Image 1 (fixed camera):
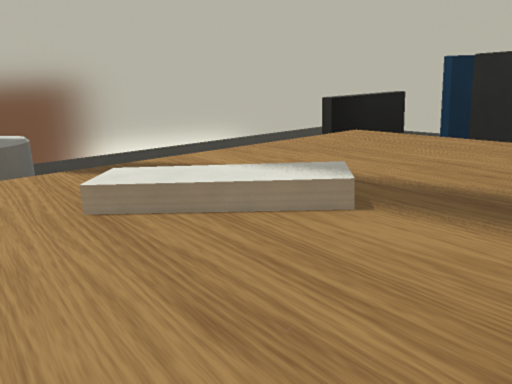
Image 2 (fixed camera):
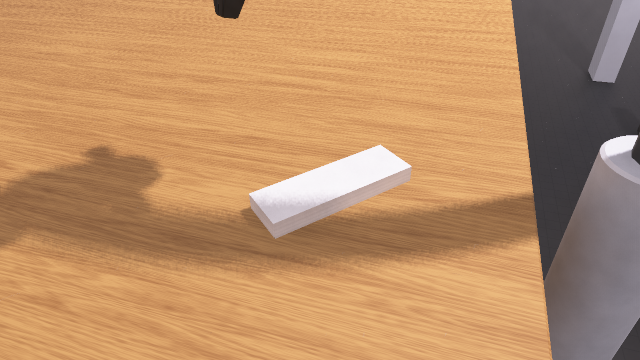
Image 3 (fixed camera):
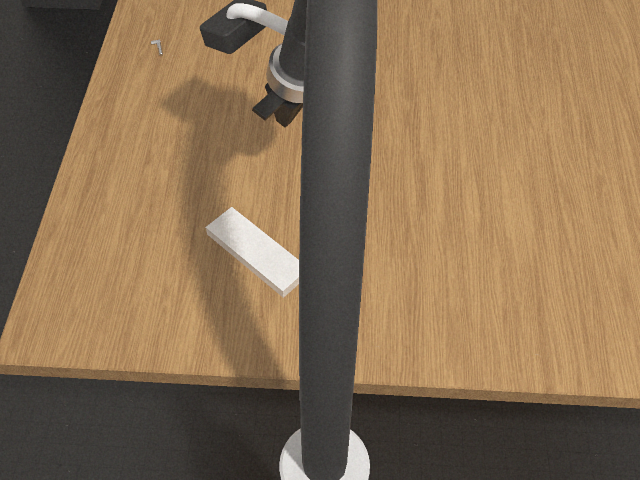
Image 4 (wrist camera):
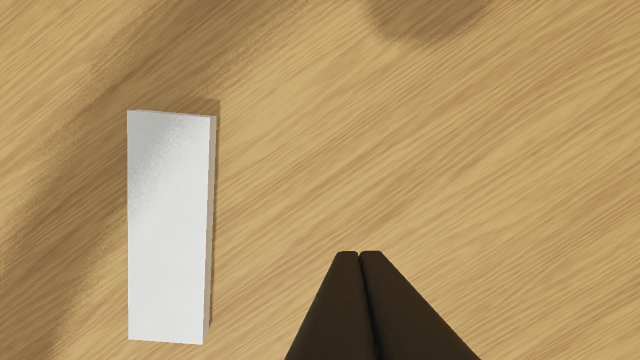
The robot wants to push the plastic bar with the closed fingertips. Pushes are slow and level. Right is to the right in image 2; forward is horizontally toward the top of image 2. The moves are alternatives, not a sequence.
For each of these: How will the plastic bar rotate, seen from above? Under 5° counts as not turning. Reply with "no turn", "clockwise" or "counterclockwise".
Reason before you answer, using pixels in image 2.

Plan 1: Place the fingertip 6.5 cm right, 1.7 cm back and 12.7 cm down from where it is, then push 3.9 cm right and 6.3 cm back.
Center of mass: [333, 186]
Path: [314, 161] to [361, 203]
Looking along the push, its line passes 0.8 cm left of the center of mass.
Pushing on the left turns it clockwise.
Answer: clockwise

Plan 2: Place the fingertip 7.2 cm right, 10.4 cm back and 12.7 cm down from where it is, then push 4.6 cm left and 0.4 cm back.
Center of mass: [333, 186]
Path: [323, 224] to [262, 229]
Looking along the push, its line passes 4.5 cm left of the center of mass.
Pushing on the left turns it clockwise.
Answer: clockwise

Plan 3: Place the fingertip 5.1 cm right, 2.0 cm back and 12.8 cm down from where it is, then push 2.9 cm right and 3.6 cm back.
Center of mass: [333, 186]
Path: [299, 164] to [331, 187]
The line of the push goes through the center of mass.
That leaves almost no lever to turn it.
Answer: no turn

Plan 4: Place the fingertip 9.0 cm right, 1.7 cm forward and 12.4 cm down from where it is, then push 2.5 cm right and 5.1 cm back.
Center of mass: [333, 186]
Path: [340, 139] to [370, 168]
Looking along the push, its line passes 4.0 cm left of the center of mass.
Pushing on the left turns it clockwise.
Answer: clockwise

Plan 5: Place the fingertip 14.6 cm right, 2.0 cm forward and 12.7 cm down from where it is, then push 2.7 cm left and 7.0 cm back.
Center of mass: [333, 186]
Path: [396, 139] to [376, 181]
Looking along the push, its line passes 3.2 cm left of the center of mass.
Pushing on the left turns it clockwise.
Answer: clockwise

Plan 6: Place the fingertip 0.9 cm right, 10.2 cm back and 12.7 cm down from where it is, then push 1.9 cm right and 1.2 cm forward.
Center of mass: [333, 186]
Path: [240, 224] to [267, 213]
Looking along the push, its line passes 0.1 cm left of the center of mass.
That leaves almost no lever to turn it.
Answer: no turn

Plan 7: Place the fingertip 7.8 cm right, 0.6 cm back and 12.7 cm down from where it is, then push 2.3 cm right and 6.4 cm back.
Center of mass: [333, 186]
Path: [328, 155] to [357, 196]
Looking along the push, its line passes 1.4 cm left of the center of mass.
Pushing on the left turns it clockwise.
Answer: clockwise

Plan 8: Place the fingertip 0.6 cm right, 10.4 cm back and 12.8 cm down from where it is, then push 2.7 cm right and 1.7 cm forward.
Center of mass: [333, 186]
Path: [236, 226] to [274, 211]
Looking along the push, its line passes 0.1 cm left of the center of mass.
That leaves almost no lever to turn it.
Answer: no turn
